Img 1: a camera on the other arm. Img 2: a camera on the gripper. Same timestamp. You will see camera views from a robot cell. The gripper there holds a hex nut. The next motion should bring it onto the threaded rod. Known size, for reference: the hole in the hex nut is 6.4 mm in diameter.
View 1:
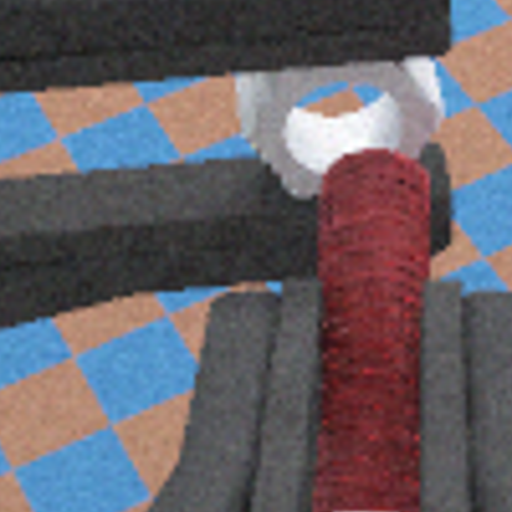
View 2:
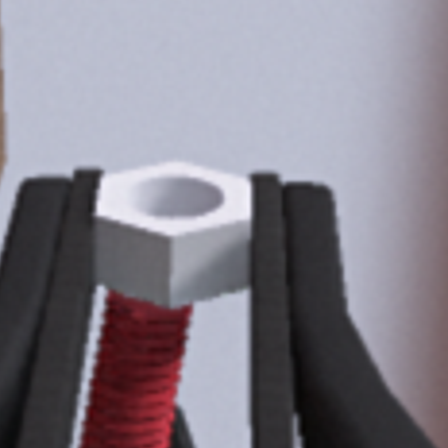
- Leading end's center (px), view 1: [344, 129]
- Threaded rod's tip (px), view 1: [375, 181]
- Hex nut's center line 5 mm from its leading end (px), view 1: [335, 73]
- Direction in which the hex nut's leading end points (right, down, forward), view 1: [0.13, 0.57, -0.81]
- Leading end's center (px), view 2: [173, 269]
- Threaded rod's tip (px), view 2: [150, 297]
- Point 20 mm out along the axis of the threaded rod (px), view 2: [205, 2]
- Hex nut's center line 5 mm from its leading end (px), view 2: [174, 198]
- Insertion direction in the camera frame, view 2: [-0.18, 0.97, 0.17]
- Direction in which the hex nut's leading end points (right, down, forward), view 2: [-0.02, 0.96, 0.29]
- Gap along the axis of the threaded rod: 0.3 cm
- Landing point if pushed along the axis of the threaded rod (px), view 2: [165, 310]
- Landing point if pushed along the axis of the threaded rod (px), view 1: [342, 168]
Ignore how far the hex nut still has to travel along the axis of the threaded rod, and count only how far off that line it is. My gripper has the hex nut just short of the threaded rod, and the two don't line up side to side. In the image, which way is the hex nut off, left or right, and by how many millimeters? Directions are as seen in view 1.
Left, 2 mm
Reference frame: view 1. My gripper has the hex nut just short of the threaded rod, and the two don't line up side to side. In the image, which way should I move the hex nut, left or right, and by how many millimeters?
Right, 2 mm
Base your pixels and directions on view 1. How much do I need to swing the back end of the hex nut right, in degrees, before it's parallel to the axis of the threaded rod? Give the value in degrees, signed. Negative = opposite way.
6.9
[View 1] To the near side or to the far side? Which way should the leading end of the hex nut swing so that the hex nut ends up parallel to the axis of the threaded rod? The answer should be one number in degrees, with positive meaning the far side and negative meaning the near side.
9.6
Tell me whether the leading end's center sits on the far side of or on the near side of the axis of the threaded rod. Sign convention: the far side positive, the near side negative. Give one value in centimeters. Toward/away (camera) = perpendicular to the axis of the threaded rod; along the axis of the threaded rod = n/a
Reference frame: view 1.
-0.1
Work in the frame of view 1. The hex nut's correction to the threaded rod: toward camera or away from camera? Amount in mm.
Away from camera, 1 mm.
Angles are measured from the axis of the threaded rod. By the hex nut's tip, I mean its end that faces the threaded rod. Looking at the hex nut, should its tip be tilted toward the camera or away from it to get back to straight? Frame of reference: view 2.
toward
